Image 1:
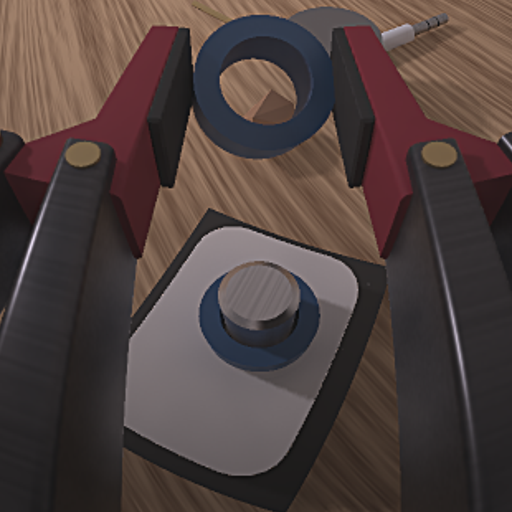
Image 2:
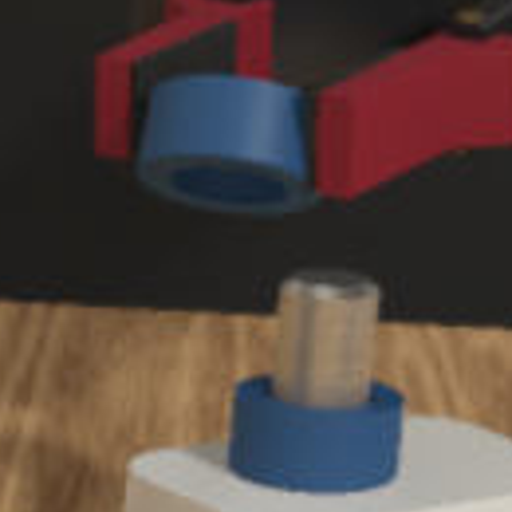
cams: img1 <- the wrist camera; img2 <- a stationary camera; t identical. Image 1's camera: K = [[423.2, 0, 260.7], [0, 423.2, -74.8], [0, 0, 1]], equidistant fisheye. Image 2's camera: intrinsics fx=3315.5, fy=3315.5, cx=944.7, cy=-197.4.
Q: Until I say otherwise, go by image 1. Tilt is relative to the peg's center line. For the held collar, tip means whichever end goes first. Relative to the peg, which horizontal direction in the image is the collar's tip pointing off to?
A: Left

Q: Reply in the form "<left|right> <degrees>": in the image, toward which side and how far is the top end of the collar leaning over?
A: right 9.8

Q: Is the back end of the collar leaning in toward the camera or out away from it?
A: toward

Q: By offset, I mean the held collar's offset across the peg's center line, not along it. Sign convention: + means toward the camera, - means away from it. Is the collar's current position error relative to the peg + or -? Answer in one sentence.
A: The error is -.

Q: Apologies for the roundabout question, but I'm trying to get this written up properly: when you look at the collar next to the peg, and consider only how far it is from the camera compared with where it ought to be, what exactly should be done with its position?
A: Move it closer to the camera
